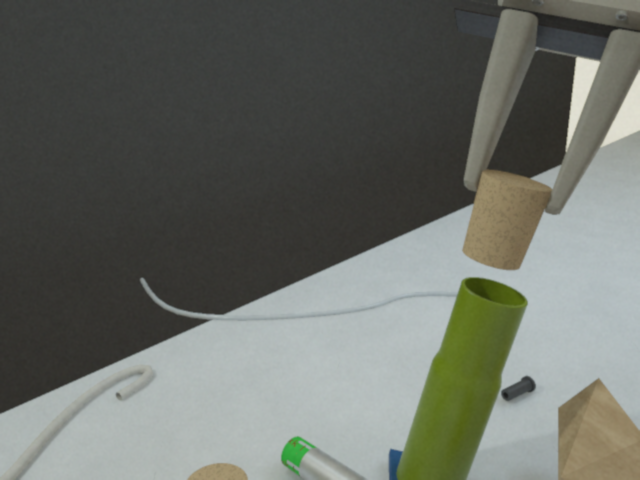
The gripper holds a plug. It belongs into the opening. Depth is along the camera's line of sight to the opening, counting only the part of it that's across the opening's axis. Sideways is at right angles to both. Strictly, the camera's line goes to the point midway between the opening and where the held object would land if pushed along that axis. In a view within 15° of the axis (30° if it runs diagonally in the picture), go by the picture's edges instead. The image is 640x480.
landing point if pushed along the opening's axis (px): (479, 293)
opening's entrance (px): (494, 291)
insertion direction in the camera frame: [-0.21, 0.92, 0.33]
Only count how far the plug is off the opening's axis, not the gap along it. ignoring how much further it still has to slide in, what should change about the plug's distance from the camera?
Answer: make it farther
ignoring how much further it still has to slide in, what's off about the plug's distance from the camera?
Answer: it's too close
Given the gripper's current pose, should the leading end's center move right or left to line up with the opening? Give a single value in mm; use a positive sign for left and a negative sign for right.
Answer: -6.3
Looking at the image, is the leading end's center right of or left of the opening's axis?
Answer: left
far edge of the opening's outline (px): (497, 282)
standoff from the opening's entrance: 18.2 mm
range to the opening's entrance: 29.0 cm
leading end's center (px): (490, 258)
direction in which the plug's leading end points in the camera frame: [-0.21, 0.92, 0.33]
